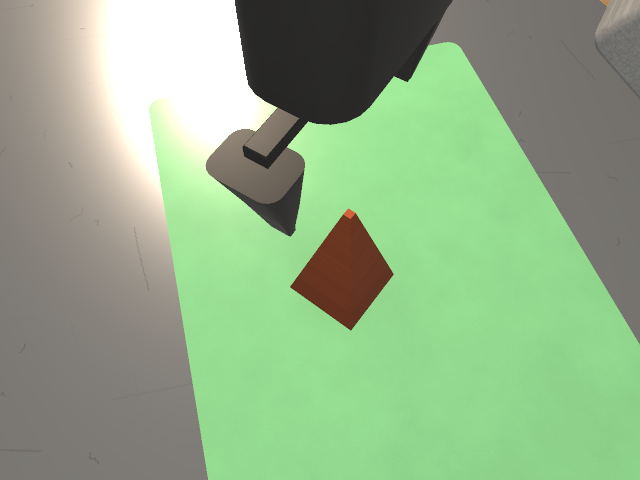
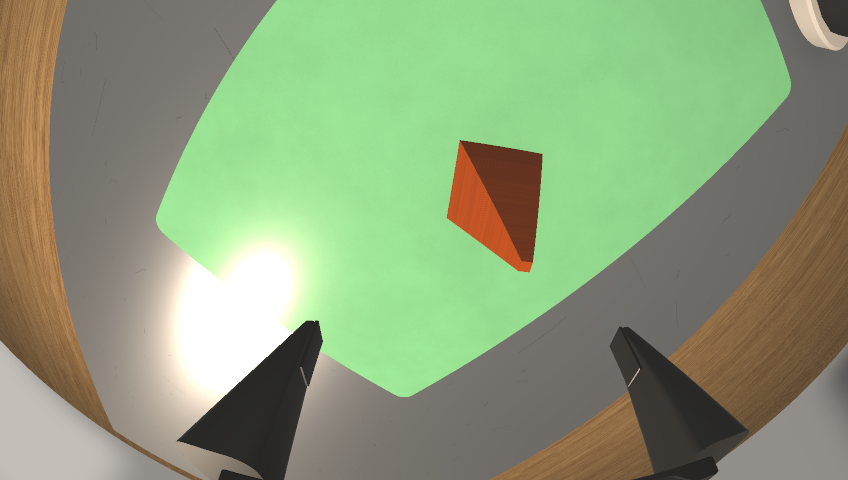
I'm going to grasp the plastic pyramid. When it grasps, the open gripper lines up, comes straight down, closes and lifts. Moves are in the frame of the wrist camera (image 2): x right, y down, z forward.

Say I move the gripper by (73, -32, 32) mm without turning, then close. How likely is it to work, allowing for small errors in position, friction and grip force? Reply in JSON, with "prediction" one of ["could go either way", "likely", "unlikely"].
{"prediction": "unlikely"}

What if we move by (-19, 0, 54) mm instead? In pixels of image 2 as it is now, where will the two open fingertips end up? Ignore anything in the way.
(314, 302) and (525, 311)

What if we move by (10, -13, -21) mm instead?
(332, 303) and (672, 308)

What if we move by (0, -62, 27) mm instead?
(339, 163) and (585, 177)

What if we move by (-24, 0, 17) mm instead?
(275, 317) and (539, 330)
